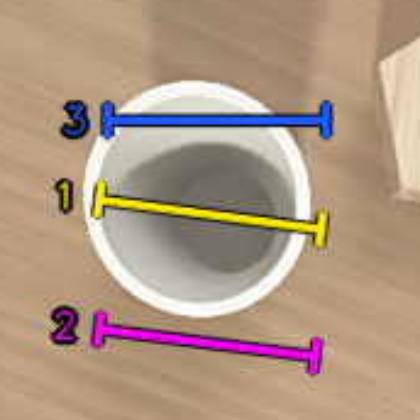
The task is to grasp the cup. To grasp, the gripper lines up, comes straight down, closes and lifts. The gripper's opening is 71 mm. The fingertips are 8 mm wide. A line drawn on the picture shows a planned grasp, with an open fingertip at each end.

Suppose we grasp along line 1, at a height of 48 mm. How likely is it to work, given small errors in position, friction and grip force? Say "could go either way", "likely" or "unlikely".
likely
